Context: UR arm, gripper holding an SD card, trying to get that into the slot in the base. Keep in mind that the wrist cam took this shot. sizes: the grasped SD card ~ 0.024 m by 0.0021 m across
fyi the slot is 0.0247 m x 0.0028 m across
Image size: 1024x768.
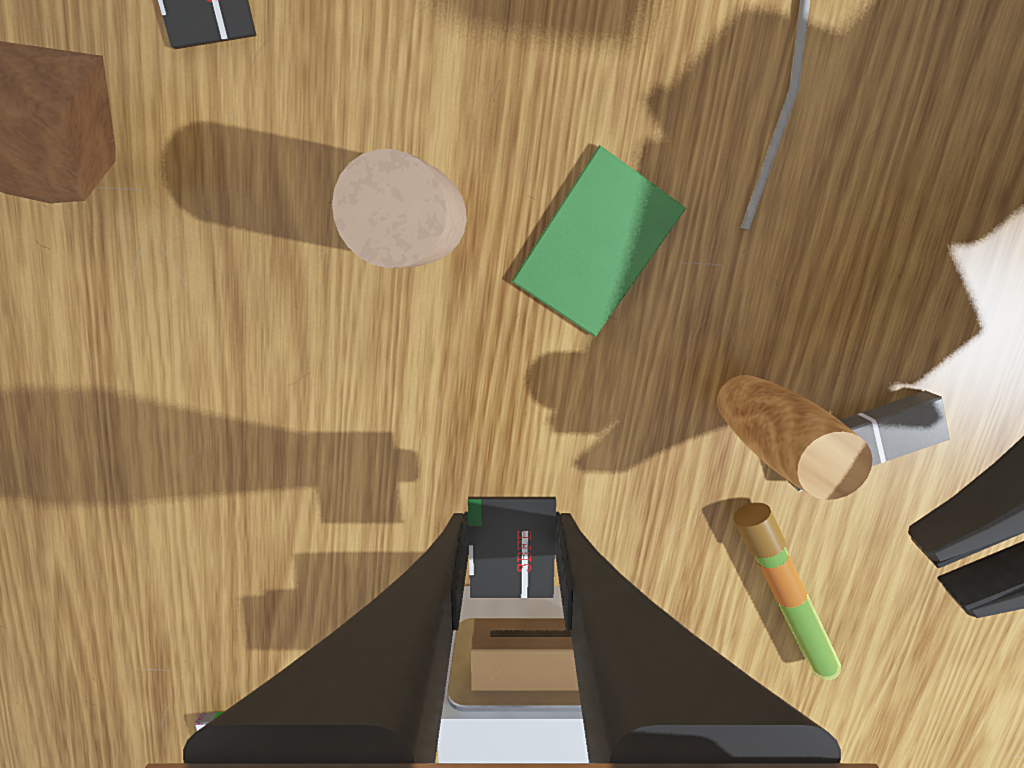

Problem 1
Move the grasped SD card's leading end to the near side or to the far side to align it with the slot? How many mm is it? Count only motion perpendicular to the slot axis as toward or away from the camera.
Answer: near side, 2.4 mm
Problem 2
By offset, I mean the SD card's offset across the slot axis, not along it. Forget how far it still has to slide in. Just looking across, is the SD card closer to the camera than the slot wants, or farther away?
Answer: farther away
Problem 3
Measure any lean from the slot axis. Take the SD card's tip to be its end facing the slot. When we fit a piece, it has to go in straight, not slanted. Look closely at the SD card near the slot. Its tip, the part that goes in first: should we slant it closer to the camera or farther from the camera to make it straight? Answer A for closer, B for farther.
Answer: A
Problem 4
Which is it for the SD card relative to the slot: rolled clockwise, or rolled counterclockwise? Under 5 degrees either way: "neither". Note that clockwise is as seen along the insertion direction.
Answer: neither
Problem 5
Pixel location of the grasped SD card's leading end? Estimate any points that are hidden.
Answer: [511, 596]
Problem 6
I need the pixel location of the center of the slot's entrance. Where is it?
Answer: [533, 633]
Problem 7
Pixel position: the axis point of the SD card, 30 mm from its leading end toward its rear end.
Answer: [512, 504]
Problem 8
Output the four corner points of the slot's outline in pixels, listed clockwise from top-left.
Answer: [490, 629], [575, 629], [576, 636], [490, 636]
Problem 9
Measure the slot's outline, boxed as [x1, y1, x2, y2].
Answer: [490, 629, 576, 636]
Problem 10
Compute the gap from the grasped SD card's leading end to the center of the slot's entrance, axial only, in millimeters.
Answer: 10.6 mm
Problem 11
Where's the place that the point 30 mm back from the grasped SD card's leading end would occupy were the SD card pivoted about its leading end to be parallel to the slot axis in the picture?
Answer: [511, 502]
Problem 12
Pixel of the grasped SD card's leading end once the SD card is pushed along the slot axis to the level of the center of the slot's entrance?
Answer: [511, 627]
